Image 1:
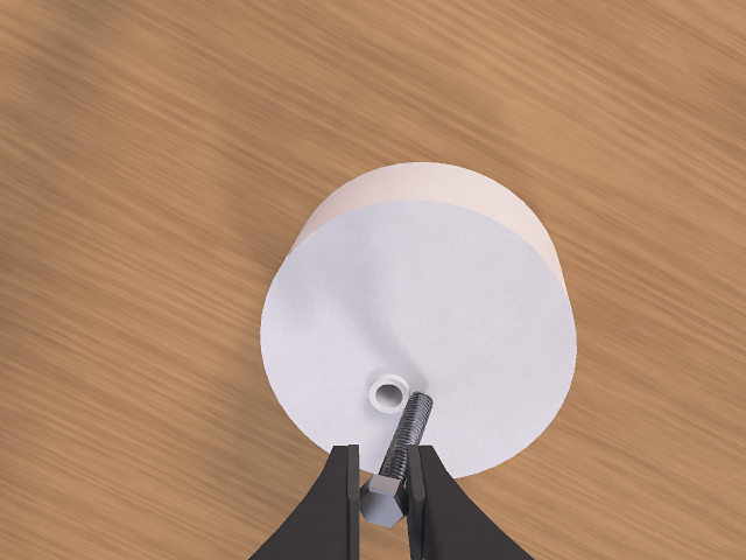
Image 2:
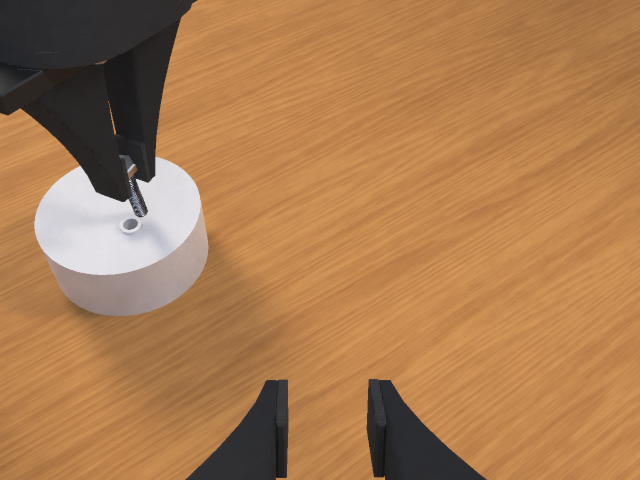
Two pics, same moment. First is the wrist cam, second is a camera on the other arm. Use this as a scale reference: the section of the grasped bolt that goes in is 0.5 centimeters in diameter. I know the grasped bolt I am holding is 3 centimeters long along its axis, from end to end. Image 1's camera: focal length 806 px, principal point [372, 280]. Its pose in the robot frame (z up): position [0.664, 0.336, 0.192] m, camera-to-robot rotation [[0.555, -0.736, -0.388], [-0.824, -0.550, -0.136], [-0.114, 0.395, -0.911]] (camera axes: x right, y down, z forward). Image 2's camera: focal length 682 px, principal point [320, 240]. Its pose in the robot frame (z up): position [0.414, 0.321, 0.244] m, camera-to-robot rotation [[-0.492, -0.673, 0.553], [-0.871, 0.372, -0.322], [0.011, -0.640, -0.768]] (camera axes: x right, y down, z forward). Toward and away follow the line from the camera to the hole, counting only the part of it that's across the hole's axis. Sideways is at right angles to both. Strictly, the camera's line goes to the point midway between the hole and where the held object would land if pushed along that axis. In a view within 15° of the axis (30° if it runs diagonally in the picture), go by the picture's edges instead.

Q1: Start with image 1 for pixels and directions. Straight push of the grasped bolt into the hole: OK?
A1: No. Tilt the grasped bolt's tail end 9 deg to the right and 6 deg toward the viewer, pivoting on its tip. Move the grasped bolt 6.3 mm to the left. Then guide it straight in.
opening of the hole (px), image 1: [389, 396]
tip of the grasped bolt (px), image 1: [421, 401]
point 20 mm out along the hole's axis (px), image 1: [377, 457]
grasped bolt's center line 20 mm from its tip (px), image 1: [395, 468]
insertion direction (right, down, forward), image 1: [0.11, -0.40, 0.91]
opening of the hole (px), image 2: [130, 224]
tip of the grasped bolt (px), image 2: [141, 211]
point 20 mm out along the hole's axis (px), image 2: [118, 185]
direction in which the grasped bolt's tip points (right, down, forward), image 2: [-0.01, 0.49, 0.87]
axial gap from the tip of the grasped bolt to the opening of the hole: 0.6 mm
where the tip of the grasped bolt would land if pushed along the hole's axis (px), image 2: [141, 212]
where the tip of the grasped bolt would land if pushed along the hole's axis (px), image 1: [421, 399]
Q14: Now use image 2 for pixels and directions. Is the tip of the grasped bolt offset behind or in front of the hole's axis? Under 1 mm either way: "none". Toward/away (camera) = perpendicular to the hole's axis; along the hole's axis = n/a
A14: behind
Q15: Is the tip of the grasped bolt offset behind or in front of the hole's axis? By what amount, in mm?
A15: 4.0 mm behind
